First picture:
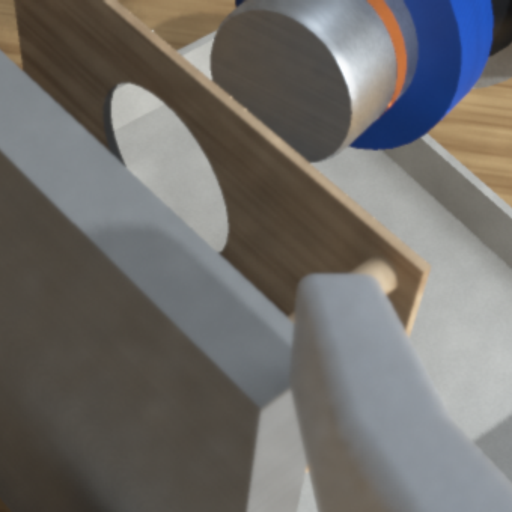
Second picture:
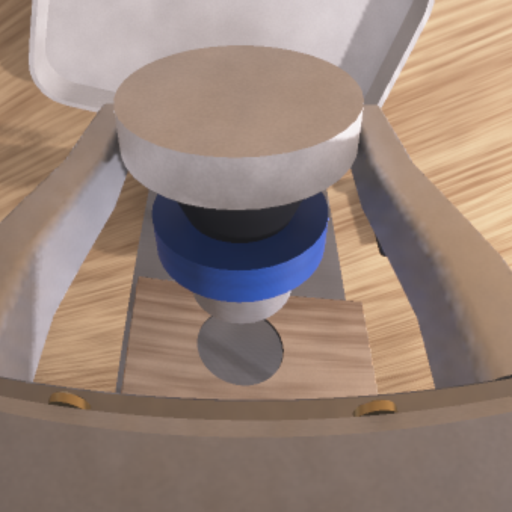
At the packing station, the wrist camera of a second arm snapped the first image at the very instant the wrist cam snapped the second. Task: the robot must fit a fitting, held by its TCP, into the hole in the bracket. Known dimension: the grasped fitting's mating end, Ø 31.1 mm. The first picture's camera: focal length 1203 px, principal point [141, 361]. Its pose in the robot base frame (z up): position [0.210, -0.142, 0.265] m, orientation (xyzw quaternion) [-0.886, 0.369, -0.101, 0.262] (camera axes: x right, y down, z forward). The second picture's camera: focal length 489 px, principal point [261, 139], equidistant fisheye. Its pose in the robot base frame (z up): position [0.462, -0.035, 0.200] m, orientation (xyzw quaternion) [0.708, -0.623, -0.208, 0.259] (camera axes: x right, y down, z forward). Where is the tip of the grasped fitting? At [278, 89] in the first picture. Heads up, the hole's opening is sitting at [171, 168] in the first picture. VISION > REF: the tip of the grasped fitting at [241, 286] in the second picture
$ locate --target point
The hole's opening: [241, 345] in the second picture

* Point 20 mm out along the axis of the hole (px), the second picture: [253, 318]
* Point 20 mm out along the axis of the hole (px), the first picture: [264, 109]
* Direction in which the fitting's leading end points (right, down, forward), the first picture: [-0.61, 0.59, -0.52]
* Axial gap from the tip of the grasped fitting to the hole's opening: 29 mm
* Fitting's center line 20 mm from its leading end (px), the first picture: [339, 37]
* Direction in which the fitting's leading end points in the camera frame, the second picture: [-0.01, 0.85, 0.52]
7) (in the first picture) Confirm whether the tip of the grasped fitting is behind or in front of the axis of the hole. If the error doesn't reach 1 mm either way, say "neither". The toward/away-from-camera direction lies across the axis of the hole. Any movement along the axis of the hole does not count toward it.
Behind
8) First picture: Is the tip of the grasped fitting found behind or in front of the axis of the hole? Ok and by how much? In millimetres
8 mm behind
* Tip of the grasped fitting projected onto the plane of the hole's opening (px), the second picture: [224, 330]
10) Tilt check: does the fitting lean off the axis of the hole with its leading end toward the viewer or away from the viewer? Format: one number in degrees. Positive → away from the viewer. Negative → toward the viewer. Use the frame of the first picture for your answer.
-13.5
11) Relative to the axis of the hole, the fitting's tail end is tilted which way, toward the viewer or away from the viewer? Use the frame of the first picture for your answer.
Away
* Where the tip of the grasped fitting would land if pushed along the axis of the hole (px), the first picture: [148, 170]
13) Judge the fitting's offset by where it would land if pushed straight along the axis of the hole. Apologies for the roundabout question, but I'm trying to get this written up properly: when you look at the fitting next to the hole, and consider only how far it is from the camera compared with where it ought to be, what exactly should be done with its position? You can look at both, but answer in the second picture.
Move it closer to the camera
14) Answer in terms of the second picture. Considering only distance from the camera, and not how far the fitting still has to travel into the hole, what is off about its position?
It is too far from the camera
